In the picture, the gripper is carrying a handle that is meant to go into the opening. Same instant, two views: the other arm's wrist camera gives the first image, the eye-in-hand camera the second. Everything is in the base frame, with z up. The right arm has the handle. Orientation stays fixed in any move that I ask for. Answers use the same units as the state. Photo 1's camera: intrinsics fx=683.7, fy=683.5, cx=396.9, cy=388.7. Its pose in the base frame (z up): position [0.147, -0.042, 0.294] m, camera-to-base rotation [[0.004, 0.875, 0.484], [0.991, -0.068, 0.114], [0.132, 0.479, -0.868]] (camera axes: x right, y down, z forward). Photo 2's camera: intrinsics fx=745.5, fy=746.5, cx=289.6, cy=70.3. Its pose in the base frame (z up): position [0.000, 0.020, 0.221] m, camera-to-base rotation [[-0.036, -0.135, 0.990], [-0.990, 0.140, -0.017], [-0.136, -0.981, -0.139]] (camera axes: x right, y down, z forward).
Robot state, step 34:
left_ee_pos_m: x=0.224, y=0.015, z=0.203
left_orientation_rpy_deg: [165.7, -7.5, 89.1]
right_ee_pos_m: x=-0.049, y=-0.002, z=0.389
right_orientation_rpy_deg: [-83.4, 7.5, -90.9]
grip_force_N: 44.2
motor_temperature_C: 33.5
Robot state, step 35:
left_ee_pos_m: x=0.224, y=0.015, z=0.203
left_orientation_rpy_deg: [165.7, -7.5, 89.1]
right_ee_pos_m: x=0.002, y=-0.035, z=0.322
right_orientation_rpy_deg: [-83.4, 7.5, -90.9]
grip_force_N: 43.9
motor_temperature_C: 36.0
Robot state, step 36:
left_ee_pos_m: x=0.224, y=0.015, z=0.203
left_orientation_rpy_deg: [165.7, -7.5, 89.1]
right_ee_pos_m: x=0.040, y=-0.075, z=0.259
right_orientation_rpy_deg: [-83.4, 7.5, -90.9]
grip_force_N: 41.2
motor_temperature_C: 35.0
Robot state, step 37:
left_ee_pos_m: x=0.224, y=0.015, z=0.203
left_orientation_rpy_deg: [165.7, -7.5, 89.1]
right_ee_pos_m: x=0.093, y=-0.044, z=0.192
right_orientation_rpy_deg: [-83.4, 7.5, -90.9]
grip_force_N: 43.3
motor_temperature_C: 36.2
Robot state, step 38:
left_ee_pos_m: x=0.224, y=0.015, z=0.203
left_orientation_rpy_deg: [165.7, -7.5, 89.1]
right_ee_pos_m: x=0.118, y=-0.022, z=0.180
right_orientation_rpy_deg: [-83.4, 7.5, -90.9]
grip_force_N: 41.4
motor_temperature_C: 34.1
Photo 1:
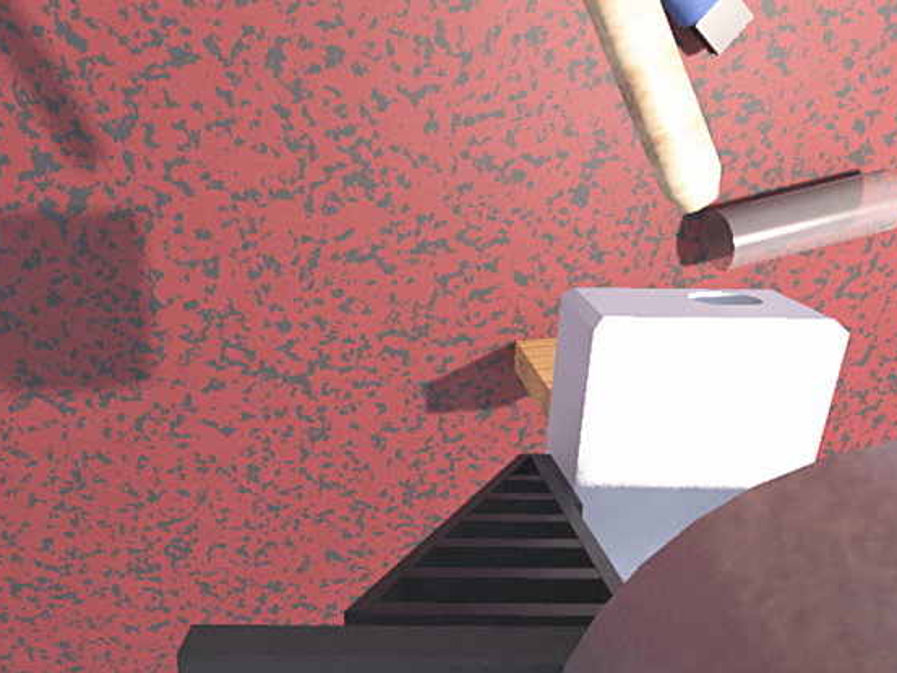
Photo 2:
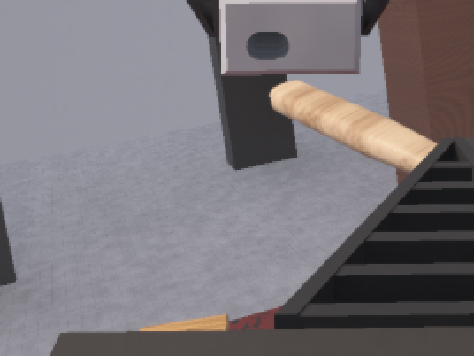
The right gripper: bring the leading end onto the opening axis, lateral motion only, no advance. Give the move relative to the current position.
x=-0.001, y=0.002, z=0.009

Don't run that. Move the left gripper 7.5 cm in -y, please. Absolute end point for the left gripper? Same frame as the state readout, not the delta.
x=0.224, y=-0.060, z=0.203

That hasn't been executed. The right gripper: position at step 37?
x=0.093, y=-0.044, z=0.192
